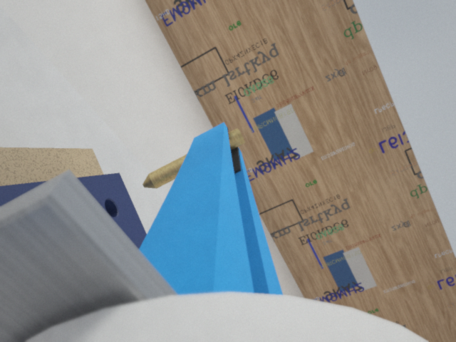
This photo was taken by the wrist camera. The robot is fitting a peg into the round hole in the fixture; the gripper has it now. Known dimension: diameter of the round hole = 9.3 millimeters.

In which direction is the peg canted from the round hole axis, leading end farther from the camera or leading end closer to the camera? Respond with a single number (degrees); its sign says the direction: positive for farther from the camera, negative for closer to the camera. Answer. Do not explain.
-17

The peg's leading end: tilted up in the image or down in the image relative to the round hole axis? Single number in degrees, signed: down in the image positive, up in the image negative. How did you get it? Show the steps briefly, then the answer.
Leading end at [143, 185]
50 mm back along its center line: [239, 136]
If it were straight, that would be at [240, 138]
The difference has a component of 2.2 px up in the image
At about 2.24 px/mm, that's 2.2 / 2.24 = 1.0 mm
Its tail end leans asin(1.0 / 50) = 1° that way, so its leading end points down in the image
Answer: +1

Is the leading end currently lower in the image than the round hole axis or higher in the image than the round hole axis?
higher

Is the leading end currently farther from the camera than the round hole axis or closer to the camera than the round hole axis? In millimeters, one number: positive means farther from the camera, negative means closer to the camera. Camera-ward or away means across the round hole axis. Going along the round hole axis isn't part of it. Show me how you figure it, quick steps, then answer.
Leading end at [143, 185], round hole at [111, 208]
Gap along the axis ≈ 22.2 mm
Pushed straight in, it lands at [104, 205]
Its miss has a component of 5.1 px closer to the camera
Scale that way ≈ 1.18 px/mm
Offset = 5.1 / 1.18 = 4.3 mm
Answer: -4.3
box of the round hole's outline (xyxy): [105, 199, 118, 216]
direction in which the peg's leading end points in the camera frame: [-0.89, 0.46, -0.06]
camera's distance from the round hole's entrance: 18.2 cm
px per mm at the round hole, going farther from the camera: 1.1
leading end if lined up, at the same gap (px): [150, 189]
